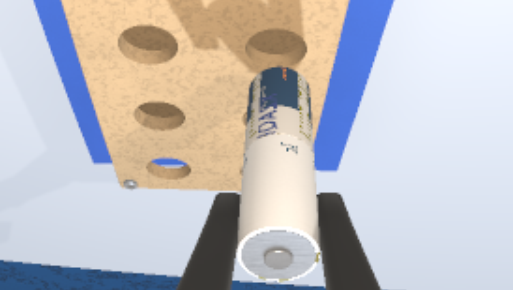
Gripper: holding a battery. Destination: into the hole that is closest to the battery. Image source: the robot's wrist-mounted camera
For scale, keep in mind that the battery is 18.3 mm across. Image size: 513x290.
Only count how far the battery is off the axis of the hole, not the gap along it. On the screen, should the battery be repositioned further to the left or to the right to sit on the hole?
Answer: It should be repositioned further to the left.

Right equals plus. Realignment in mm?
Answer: -1.0 mm

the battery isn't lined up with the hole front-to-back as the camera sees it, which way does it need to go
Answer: forward, toward the camera

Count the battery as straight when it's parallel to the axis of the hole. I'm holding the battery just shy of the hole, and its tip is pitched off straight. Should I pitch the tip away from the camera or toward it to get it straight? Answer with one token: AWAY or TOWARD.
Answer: TOWARD

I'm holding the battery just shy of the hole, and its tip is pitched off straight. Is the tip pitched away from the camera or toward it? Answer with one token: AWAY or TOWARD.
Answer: AWAY

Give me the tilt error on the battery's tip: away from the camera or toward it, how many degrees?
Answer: Away from the camera, 20°
